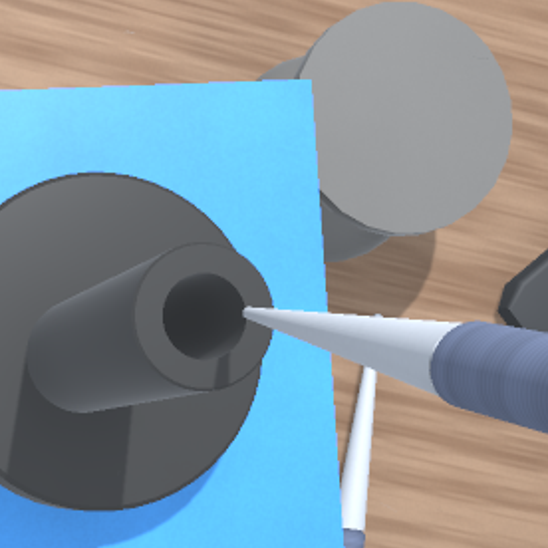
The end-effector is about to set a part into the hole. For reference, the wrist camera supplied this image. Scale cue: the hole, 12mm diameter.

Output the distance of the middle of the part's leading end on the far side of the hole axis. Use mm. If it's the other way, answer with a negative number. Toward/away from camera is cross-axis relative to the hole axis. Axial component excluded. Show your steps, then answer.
Tip at [248, 312], hole at [204, 316]
Gap along the axis ≈ 6.7 mm
Pushed straight in, it lands at [228, 318]
Its miss has a component of 22.4 px away from the camera
Scale that way ≈ 6.96 px/mm
Offset = 22.4 / 6.96 = 3.2 mm
Answer: 3.2
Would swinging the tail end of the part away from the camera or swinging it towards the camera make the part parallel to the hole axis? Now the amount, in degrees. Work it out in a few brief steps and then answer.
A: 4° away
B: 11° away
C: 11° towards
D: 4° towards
Tip at [248, 312]
50 mm back along its center line: [447, 359]
If it were straight, that would be at [459, 249]
The difference has a component of 34.9 px towards the camera
At about 9.68 px/mm, that's 34.9 / 9.68 = 3.6 mm
Its tail end leans asin(3.6 / 50) = 4° that way, so its tip points away from the camera
Answer: A
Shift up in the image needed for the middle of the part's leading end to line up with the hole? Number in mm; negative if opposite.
1.3
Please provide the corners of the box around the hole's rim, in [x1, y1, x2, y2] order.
[162, 272, 246, 360]
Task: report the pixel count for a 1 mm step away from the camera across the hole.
7.0
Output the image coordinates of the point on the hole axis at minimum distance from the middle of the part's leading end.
[223, 310]
